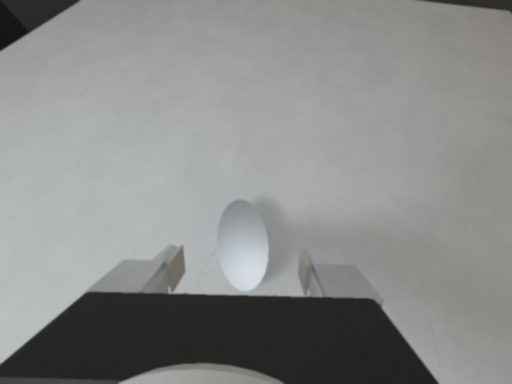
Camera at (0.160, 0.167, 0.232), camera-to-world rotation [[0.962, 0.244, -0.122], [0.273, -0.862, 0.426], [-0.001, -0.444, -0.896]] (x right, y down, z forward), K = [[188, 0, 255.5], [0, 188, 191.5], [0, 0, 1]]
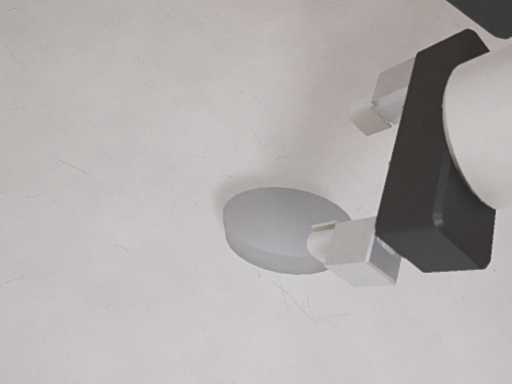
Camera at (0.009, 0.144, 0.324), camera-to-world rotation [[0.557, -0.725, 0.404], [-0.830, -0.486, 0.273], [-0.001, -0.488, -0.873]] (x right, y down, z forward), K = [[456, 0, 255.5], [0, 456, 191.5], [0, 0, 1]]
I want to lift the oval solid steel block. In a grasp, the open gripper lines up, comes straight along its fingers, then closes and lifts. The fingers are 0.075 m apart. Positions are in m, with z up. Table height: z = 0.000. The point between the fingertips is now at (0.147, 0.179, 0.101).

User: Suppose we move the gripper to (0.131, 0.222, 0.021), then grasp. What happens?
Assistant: It's held firmly, and lifts cleanly.
